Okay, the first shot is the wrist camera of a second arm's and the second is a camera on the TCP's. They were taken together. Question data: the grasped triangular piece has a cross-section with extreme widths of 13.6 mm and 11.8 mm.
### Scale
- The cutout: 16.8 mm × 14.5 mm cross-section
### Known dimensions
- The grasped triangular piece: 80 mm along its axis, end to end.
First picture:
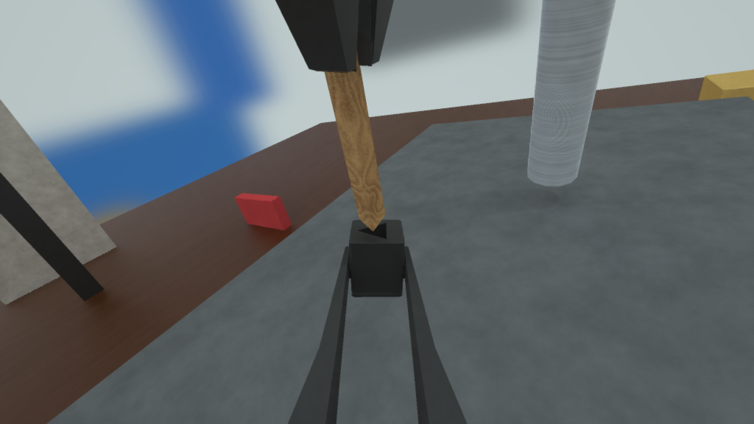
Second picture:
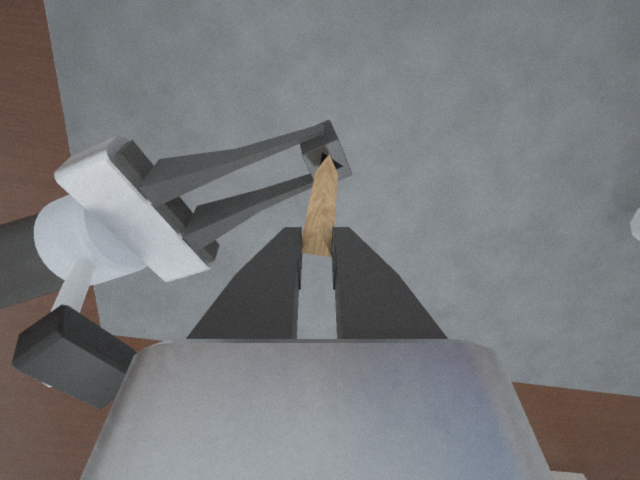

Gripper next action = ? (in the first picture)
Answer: Swing the grasped triangular piece's rear end 9° to the right and 9° further from the camera, pivoting on its tip. Turn it 29° anticlockwise, as seen from its rear end. Shift the grasped triangular piece 2.0 mm to the right. Then guide it straight in.
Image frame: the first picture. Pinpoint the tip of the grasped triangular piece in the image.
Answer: [372, 221]
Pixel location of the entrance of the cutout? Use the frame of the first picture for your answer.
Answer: [376, 230]
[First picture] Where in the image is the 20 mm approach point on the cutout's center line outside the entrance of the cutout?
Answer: [376, 193]
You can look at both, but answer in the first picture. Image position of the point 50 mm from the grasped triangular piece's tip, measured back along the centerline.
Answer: [352, 123]
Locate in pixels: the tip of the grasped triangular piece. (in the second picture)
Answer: [327, 167]
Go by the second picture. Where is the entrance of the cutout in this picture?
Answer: [328, 165]
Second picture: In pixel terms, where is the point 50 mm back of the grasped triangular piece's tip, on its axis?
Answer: [321, 208]
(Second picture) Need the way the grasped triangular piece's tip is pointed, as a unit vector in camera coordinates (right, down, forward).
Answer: [0.08, -0.56, 0.83]
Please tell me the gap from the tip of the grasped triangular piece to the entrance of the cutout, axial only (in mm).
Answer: 5.2 mm
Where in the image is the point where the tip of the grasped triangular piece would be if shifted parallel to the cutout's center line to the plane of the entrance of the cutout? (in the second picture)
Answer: [326, 163]
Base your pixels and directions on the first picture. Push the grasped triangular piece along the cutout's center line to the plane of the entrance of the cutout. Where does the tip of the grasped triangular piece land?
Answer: [372, 230]
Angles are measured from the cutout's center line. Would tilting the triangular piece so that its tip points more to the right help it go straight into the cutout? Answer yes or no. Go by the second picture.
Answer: no
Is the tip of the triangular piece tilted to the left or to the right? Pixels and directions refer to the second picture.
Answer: The tip is tilted to the right.
